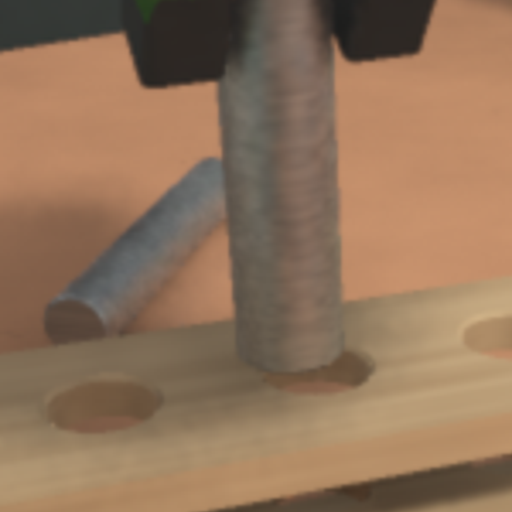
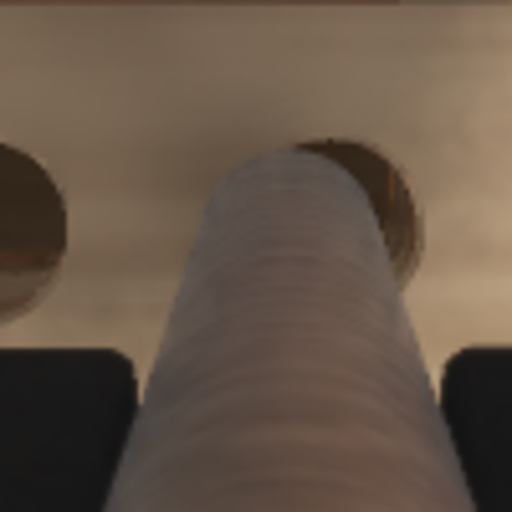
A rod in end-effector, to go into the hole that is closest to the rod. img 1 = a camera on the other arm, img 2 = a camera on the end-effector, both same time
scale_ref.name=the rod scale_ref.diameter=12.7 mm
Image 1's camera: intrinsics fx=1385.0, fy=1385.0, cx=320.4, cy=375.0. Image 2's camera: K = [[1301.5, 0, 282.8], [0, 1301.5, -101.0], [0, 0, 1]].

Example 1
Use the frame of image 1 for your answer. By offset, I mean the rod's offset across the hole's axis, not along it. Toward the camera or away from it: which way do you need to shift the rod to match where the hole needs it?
Away

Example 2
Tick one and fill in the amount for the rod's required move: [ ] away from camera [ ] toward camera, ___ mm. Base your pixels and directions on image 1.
Away from camera, 1 mm

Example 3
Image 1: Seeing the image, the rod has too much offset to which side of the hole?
The left

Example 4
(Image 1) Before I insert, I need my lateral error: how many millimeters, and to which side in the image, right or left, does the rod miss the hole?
3 mm, left
